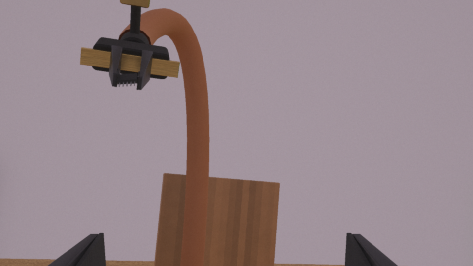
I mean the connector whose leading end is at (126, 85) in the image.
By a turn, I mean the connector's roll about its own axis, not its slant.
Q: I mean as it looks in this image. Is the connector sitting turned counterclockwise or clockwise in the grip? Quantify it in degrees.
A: counterclockwise, 13 degrees

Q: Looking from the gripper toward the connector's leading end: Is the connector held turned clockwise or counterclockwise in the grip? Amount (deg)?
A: clockwise, 13 degrees
